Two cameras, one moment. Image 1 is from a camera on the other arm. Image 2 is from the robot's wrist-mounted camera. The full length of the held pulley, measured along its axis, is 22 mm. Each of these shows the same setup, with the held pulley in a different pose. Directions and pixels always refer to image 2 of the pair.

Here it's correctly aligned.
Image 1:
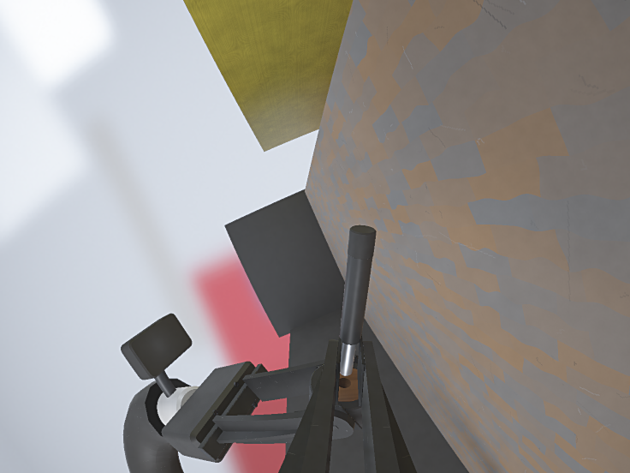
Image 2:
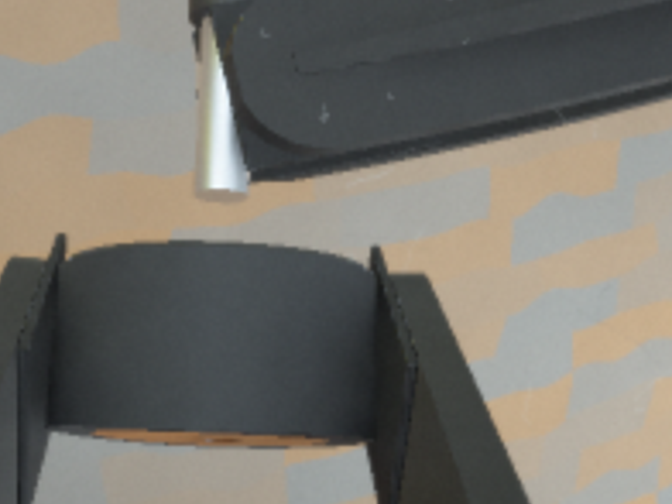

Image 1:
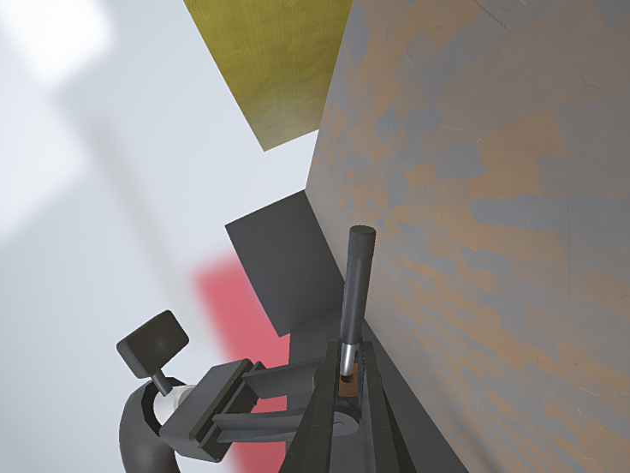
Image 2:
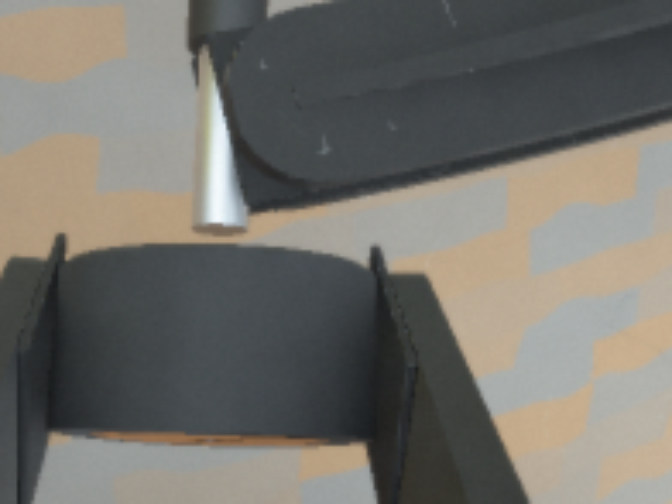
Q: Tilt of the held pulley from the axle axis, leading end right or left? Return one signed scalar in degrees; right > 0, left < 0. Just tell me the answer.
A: 0
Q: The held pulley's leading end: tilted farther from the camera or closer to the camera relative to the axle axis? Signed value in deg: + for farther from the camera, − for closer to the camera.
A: 0
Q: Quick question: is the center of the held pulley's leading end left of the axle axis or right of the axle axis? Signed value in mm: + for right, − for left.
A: -0.1
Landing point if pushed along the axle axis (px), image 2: [218, 232]

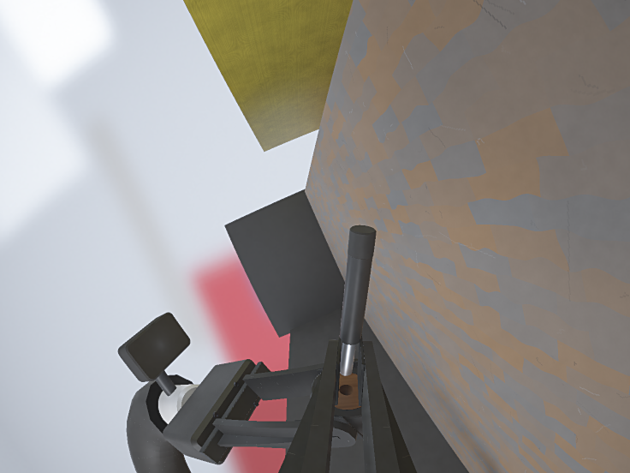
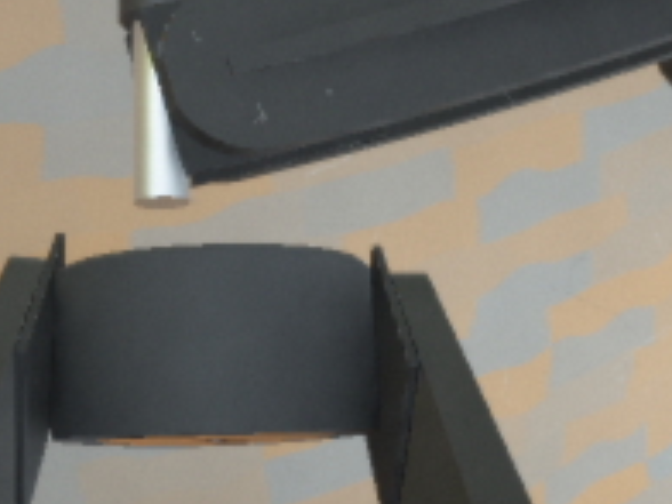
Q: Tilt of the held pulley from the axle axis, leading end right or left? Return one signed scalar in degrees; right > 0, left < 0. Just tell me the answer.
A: 0
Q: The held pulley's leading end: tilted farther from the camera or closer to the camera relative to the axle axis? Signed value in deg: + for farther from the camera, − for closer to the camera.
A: 0
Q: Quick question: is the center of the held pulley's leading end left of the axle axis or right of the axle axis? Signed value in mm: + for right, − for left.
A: 6.1
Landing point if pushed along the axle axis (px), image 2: [209, 206]

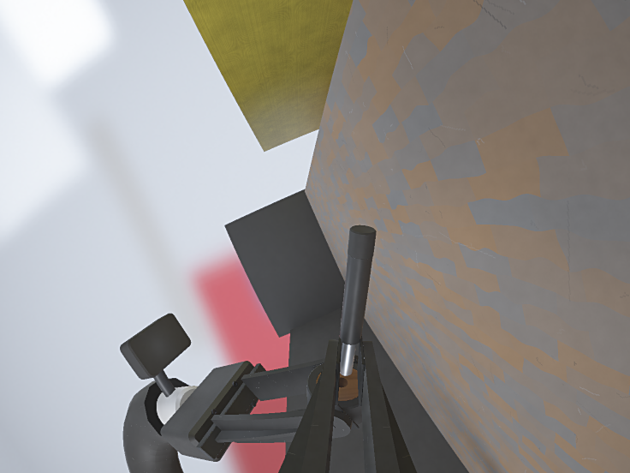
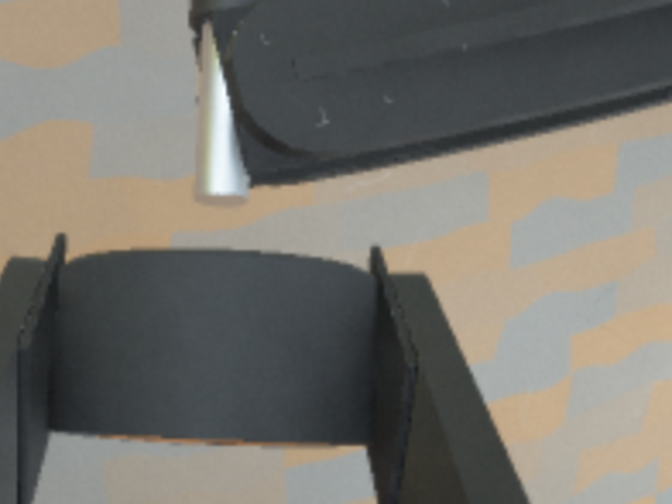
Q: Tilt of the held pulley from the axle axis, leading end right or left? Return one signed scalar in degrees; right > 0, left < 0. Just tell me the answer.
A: 0
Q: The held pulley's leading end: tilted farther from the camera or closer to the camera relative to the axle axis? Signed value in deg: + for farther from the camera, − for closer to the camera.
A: -2
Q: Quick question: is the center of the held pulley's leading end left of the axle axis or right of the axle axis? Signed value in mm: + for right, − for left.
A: 0.0
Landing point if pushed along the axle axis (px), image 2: [221, 196]
